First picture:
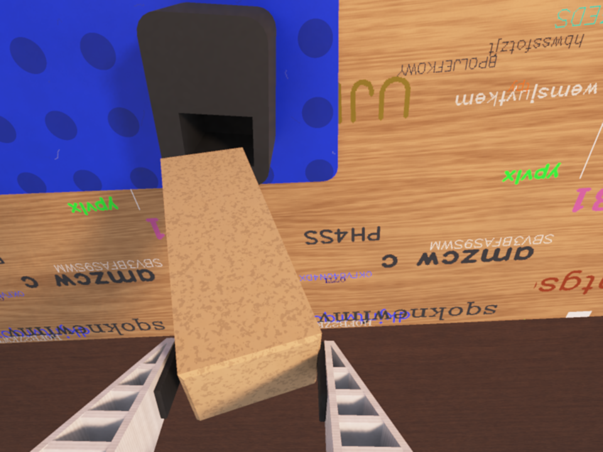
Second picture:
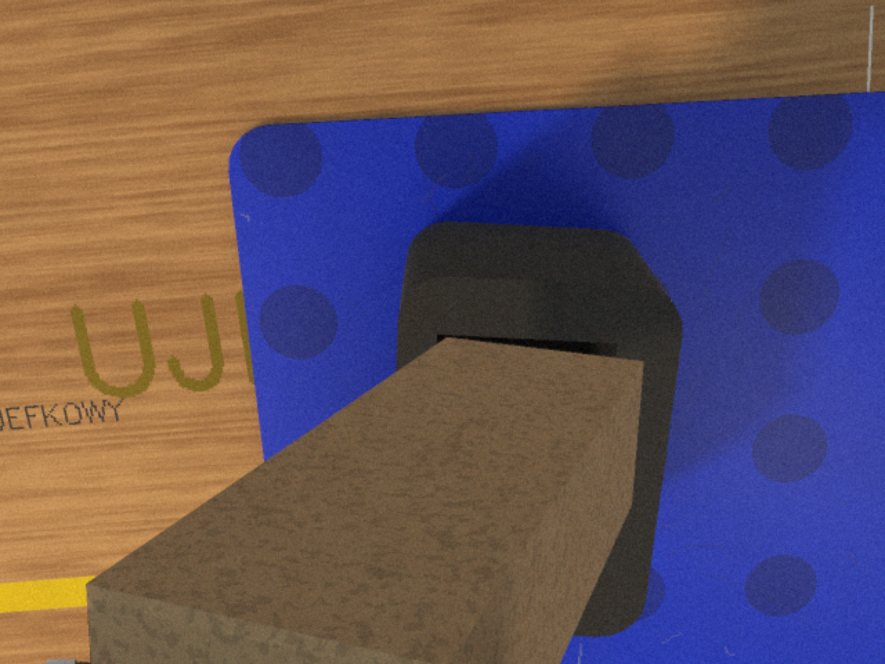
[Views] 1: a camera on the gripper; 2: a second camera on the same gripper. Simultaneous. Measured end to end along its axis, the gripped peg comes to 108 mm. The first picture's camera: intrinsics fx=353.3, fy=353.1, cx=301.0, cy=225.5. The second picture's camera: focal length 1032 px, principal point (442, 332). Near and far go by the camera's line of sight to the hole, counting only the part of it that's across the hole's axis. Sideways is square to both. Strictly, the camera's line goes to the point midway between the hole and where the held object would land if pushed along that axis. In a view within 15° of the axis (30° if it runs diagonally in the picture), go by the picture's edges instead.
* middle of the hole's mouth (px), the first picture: (218, 140)
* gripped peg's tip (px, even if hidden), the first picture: (206, 176)
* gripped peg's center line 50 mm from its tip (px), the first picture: (223, 244)
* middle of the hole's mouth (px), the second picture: (522, 400)
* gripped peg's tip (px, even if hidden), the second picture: (539, 418)
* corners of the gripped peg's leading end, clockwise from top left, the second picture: (453, 342), (638, 364), (627, 496), (449, 467)
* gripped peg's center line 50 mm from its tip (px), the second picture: (452, 521)
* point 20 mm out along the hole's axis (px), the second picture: (529, 440)
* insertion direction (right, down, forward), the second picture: [0.00, -0.33, 0.94]
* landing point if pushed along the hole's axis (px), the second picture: (528, 367)
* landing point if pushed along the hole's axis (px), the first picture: (217, 154)
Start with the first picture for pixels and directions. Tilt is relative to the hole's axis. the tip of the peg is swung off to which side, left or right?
left
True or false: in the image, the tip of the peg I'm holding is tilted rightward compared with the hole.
False
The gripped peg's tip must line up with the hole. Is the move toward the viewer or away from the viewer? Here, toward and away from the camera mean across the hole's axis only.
toward
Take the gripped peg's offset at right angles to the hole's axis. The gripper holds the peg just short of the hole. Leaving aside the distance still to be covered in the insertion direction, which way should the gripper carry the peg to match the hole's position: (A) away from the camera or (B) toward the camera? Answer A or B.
B
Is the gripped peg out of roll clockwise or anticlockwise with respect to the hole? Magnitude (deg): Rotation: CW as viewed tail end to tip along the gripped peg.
anticlockwise, 2.1 degrees
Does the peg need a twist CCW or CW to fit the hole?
It needs a 2.1° twist CW.
